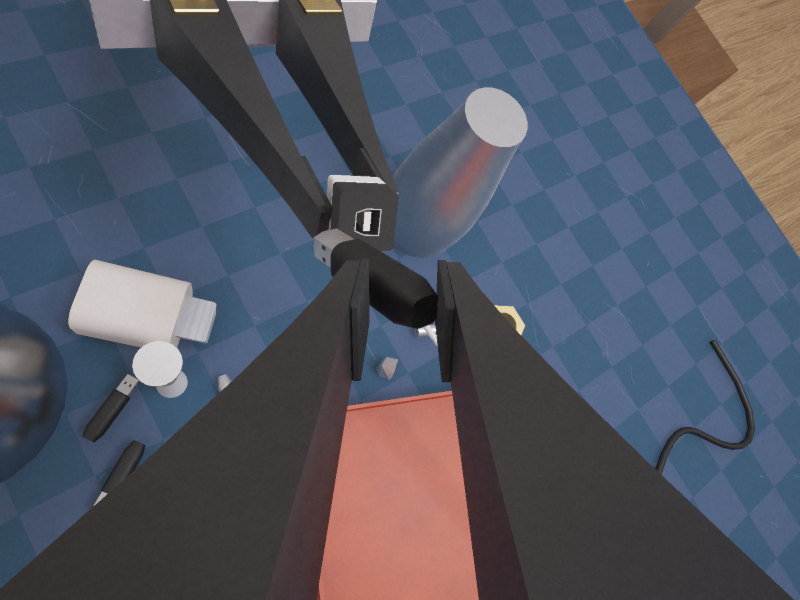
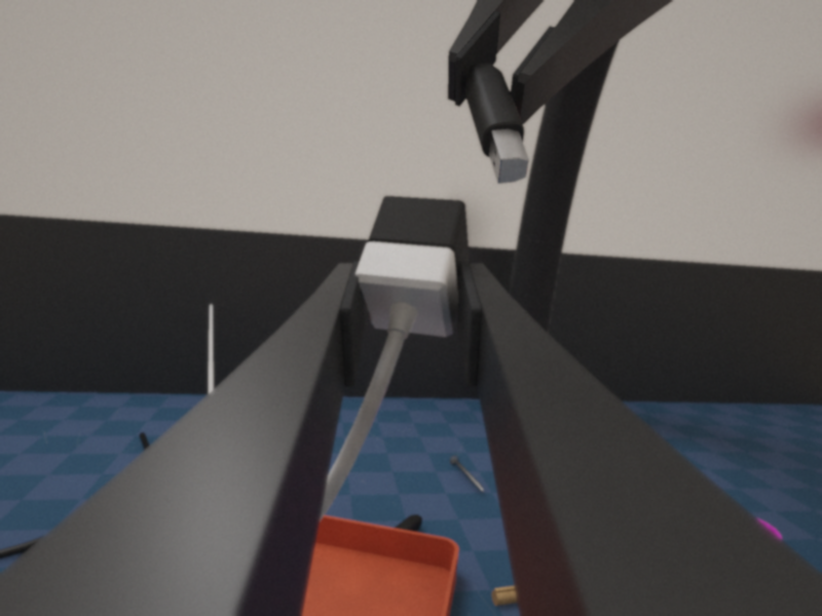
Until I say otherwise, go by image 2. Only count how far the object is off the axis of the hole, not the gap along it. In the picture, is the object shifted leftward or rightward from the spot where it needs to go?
It's shifted rightward.
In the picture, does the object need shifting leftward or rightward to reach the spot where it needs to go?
It needs shifting leftward.
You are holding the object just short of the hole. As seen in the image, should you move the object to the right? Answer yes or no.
No
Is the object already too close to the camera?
Yes
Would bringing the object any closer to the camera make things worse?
Yes
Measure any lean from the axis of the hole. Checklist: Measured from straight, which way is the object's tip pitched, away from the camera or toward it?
The tip is pitched 5° toward the camera.
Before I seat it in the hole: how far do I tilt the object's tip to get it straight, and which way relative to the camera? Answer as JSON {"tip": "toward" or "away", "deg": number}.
{"tip": "away", "deg": 5}
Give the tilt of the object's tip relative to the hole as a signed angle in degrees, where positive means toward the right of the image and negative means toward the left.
+19°
